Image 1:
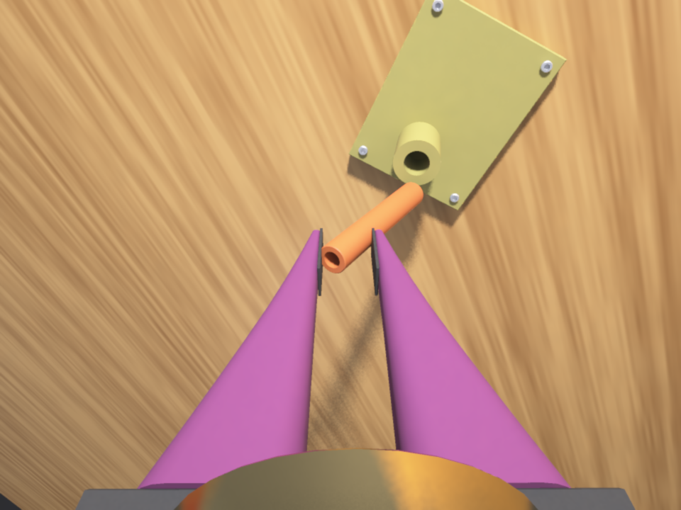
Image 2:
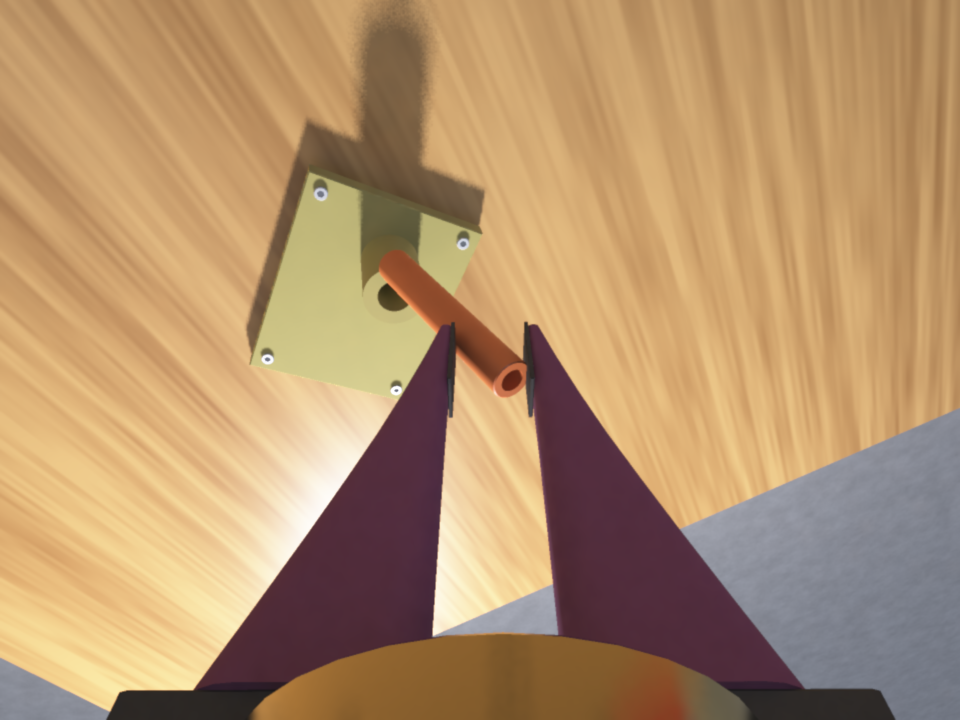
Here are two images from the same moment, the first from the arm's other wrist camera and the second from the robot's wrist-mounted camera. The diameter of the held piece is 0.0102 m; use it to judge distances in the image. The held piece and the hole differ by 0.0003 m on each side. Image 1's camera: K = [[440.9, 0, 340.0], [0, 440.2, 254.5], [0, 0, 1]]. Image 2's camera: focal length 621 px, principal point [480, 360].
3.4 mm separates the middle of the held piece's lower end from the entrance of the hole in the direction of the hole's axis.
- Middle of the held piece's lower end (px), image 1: [411, 193]
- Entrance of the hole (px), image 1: [416, 163]
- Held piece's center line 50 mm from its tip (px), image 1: [353, 242]
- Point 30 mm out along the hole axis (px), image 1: [413, 193]
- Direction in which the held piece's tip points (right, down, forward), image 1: [0.52, -0.44, 0.73]
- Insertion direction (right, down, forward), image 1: [0.18, -0.54, 0.82]
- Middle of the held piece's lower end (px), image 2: [394, 265]
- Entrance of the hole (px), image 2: [394, 296]
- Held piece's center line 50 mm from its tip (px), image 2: [481, 350]
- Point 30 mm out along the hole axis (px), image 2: [402, 349]
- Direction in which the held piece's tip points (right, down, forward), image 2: [-0.52, -0.52, 0.68]
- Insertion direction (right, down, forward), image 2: [-0.18, -0.57, 0.80]
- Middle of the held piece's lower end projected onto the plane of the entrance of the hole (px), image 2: [393, 260]
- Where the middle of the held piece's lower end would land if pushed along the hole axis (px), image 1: [412, 190]

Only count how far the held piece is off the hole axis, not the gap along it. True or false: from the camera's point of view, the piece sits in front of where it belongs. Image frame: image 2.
True

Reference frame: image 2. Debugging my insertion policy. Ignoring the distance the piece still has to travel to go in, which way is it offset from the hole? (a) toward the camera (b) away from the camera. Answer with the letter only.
a

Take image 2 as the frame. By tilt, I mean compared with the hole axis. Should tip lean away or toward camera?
away

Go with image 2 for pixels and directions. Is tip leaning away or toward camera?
toward

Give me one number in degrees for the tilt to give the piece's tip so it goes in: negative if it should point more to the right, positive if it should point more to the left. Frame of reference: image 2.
-21°

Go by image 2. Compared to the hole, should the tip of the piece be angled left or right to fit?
Right.
